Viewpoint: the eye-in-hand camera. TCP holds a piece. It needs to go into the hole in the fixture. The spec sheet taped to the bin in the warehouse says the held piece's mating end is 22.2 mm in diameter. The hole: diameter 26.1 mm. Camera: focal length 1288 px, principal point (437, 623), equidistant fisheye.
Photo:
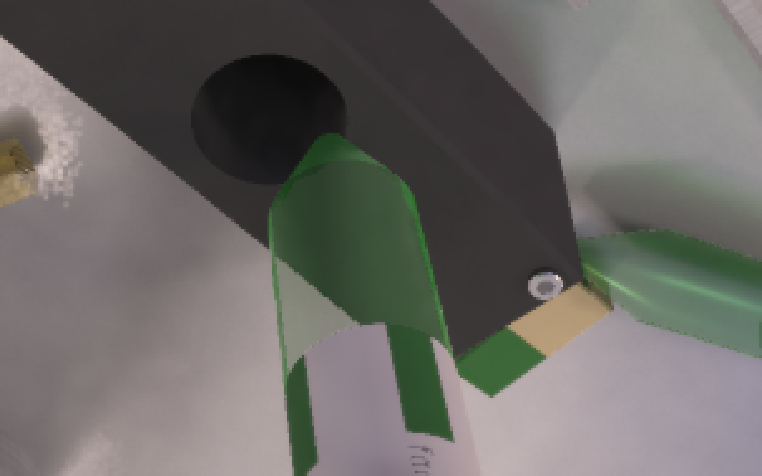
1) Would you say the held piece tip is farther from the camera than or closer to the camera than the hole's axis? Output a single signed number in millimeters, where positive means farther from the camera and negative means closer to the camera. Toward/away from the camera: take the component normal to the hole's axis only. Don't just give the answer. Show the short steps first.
Leading end at (330, 147), hole at (269, 121)
Gap along the axis ≈ 9.4 mm
Pushed straight in, it lands at (331, 117)
Its miss has a component of 7.9 px closer to the camera
Scale that way ≈ 5.03 px/mm
Offset = 7.9 / 5.03 = 1.6 mm
Answer: -1.6
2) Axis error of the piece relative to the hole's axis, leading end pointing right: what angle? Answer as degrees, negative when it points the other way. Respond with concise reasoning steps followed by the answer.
Leading end at (330, 147)
50 mm back along its center line: (366, 357)
If it were straight, that would be at (323, 357)
The difference has a component of 42.1 px right
At about 7.62 px/mm, that's 42.1 / 7.62 = 5.5 mm
Its tail end leans asin(5.5 / 50) = 6° that way, so its leading end points left
Answer: -6
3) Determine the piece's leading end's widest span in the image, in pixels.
35 px
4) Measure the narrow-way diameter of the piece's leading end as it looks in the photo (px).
28 px
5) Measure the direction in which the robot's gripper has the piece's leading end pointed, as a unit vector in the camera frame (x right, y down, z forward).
[-0.15, -0.81, 0.57]
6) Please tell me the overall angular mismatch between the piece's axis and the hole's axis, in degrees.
6 deg
